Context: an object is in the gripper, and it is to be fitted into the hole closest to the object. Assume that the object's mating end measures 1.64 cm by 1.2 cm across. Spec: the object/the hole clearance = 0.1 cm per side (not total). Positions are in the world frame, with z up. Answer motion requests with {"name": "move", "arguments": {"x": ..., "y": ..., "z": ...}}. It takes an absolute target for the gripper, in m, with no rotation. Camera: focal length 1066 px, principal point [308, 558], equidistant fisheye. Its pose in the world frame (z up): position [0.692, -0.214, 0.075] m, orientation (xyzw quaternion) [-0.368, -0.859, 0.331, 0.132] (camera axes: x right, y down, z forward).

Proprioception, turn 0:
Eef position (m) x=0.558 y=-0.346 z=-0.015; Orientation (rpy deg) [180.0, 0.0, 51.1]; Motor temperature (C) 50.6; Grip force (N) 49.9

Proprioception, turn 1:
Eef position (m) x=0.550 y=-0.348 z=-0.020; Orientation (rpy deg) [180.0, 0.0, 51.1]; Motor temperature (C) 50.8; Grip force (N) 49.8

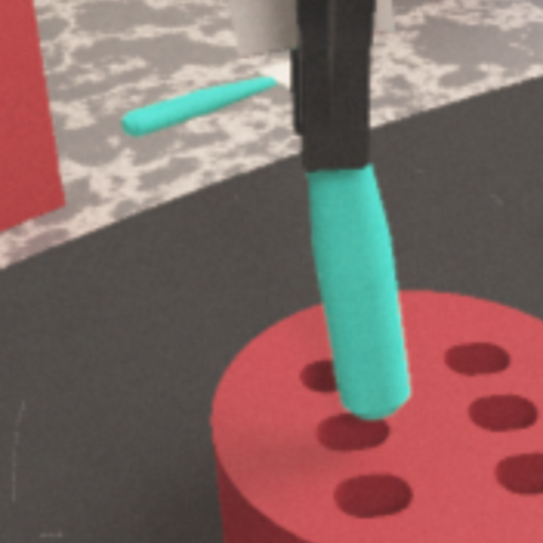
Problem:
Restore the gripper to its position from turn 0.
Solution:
{"name": "move", "arguments": {"x": 0.558, "y": -0.346, "z": -0.015}}
